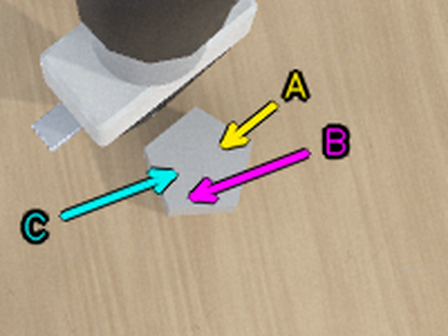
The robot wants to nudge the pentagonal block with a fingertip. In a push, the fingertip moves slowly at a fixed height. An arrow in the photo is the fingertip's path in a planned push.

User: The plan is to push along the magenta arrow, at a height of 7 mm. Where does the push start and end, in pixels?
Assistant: From (305, 153) to (193, 196)

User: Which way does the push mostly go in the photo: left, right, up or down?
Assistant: left

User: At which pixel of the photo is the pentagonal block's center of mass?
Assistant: (198, 166)

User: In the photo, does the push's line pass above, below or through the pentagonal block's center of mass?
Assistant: Below it

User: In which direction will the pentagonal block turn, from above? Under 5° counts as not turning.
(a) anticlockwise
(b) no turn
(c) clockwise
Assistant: c
